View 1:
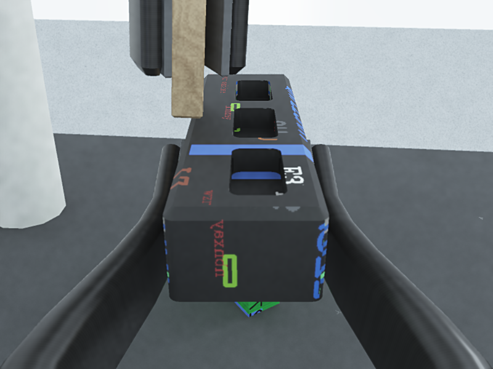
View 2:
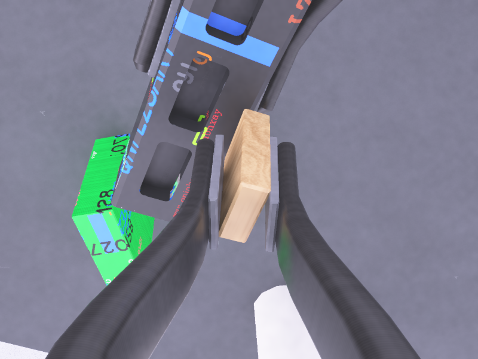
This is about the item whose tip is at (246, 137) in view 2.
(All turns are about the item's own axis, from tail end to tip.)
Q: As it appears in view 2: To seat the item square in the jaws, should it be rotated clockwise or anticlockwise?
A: Anticlockwise
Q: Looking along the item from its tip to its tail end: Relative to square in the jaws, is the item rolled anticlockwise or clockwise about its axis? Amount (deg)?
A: Anticlockwise, 17°
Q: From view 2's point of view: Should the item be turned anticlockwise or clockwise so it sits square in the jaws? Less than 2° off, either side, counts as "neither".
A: Anticlockwise
